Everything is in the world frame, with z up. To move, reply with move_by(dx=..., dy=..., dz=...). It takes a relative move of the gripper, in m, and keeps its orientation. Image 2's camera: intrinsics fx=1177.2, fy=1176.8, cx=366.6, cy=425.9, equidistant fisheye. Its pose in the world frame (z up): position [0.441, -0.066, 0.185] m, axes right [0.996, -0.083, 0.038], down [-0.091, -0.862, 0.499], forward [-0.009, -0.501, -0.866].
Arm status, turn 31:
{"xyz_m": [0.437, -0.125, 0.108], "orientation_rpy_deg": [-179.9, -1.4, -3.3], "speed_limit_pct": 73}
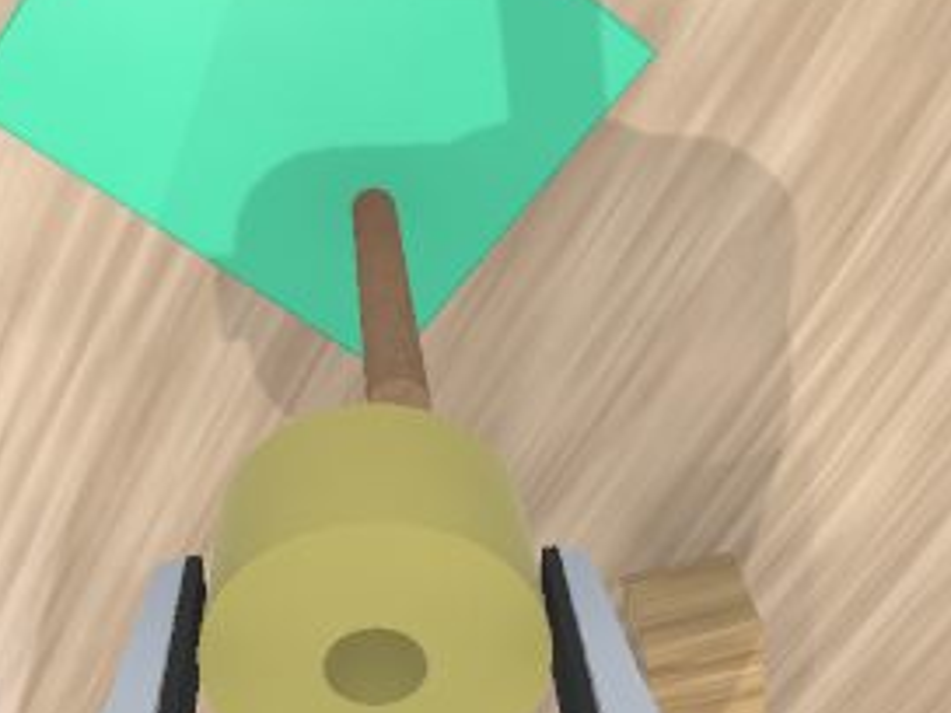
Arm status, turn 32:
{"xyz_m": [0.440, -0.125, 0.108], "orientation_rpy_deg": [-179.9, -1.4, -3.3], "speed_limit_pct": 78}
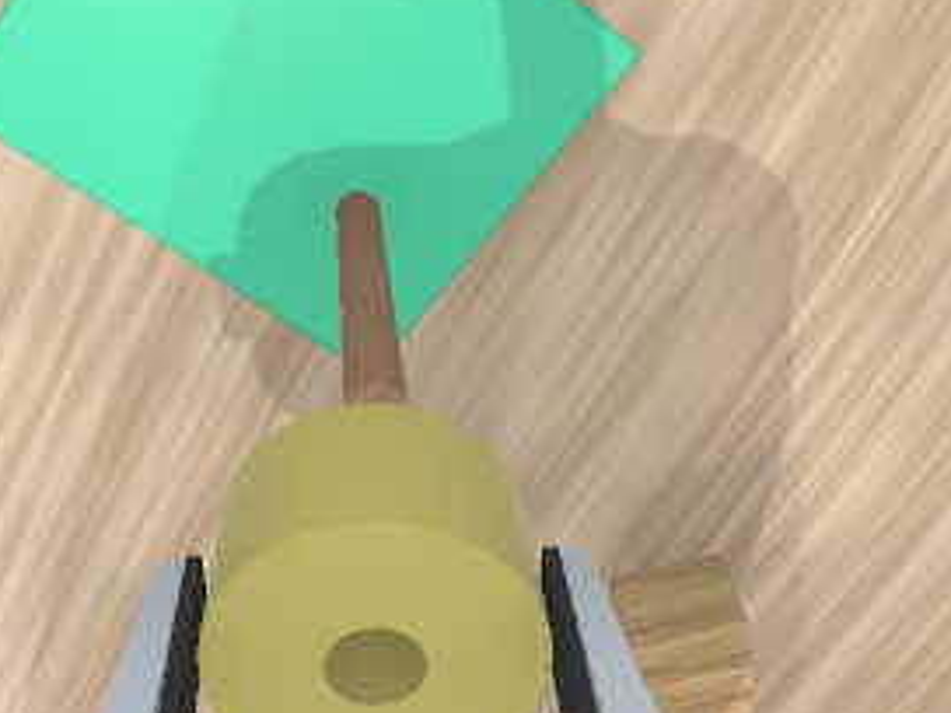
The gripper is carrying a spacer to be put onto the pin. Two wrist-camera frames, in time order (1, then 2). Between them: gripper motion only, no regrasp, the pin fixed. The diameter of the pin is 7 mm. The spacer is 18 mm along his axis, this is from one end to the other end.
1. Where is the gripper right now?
[0.440, -0.125, 0.108]
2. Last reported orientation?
[-179.9, -1.4, -3.3]
